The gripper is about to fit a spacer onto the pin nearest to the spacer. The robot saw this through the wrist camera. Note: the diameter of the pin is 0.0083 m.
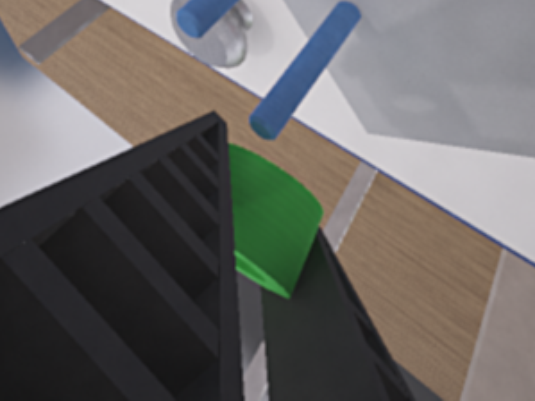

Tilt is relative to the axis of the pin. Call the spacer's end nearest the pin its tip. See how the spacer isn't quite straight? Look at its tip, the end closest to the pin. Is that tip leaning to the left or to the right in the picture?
Left

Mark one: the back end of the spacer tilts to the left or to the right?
right

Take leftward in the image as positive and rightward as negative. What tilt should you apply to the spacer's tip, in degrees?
-8°

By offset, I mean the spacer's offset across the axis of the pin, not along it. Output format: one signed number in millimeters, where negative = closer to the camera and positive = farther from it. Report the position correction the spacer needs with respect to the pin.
-5

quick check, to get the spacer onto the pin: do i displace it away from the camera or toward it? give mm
toward the camera, 5 mm

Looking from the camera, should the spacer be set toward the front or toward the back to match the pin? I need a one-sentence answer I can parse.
It should be set toward the front.

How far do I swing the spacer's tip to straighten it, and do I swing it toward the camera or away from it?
5°, away from the camera

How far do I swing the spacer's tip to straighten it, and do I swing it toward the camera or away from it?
5°, away from the camera

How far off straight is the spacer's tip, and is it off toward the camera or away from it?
5°, toward the camera

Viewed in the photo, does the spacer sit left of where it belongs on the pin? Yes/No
No

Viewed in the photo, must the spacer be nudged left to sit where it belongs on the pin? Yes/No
Yes

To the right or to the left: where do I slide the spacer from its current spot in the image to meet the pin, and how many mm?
To the left, 7 mm
